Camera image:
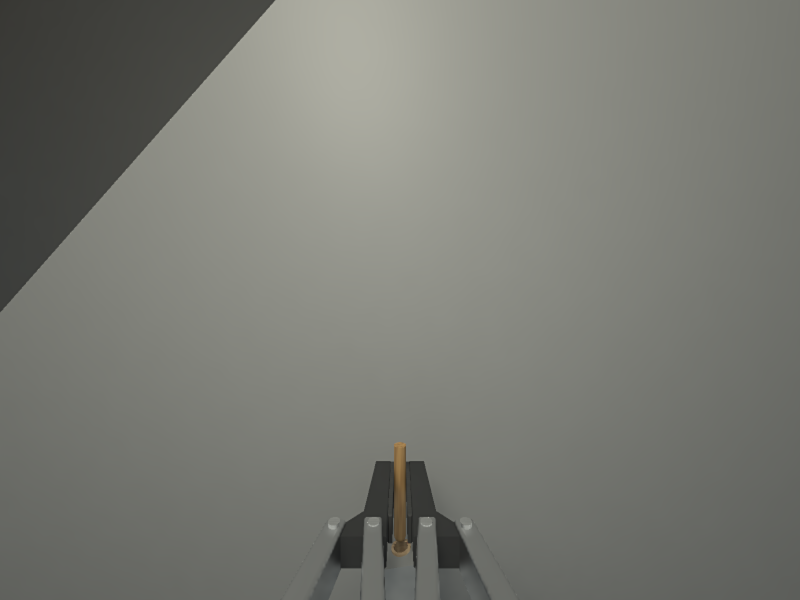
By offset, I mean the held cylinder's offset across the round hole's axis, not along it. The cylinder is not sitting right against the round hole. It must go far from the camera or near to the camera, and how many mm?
Near to the camera, by 1.0 mm.
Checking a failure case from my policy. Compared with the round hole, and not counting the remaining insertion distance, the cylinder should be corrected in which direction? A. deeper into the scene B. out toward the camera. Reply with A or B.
B
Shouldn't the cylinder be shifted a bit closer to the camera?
Yes
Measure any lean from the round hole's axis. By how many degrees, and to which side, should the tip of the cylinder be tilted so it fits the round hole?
9° to the right
